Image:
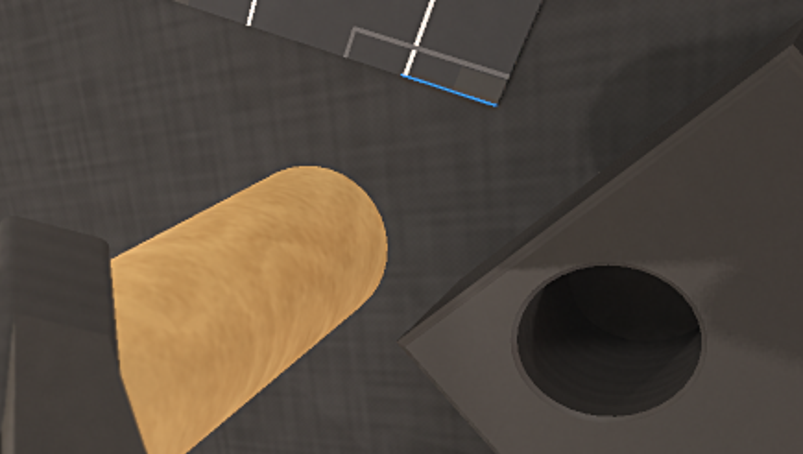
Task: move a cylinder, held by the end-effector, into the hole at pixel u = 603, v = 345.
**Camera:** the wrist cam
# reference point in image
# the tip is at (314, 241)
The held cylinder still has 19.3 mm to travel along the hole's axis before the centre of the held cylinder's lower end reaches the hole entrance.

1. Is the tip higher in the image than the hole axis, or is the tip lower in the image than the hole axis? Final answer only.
higher

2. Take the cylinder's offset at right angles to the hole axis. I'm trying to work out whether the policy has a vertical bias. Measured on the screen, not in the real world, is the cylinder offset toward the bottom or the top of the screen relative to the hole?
Top

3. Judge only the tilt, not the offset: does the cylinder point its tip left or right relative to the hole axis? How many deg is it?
0.3° left

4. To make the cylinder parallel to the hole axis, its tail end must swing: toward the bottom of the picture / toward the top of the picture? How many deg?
0.5° down

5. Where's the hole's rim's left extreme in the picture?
(518, 322)

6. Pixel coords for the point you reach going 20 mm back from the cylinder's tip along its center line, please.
(245, 288)

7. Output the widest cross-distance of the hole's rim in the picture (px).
185

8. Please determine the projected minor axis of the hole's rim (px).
151

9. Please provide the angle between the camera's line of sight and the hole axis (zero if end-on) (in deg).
23.8

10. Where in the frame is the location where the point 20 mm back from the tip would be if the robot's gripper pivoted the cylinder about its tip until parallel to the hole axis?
(244, 289)

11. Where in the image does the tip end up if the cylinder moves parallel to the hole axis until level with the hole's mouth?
(369, 204)
